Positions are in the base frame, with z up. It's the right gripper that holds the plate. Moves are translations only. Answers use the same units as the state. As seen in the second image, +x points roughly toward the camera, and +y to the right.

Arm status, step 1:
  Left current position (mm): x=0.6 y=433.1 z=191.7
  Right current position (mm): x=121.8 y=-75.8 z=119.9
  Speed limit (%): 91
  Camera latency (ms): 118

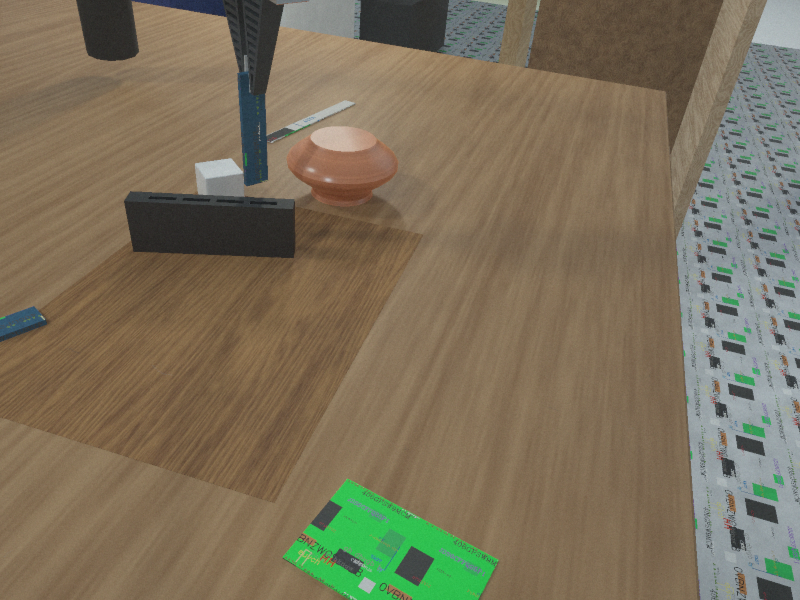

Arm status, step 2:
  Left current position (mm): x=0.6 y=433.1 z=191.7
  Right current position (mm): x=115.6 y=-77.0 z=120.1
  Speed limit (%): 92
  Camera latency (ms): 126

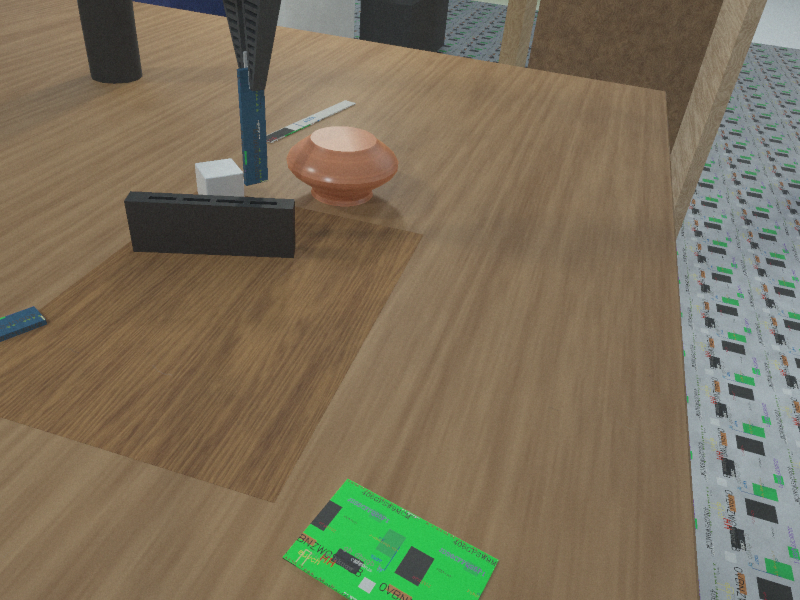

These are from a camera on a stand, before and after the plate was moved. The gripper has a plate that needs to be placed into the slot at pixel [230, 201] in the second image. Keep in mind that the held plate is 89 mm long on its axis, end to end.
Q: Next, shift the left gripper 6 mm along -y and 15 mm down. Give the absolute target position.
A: x=0.6 y=427.1 z=176.7
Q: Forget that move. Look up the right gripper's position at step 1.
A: x=121.8 y=-75.8 z=119.9
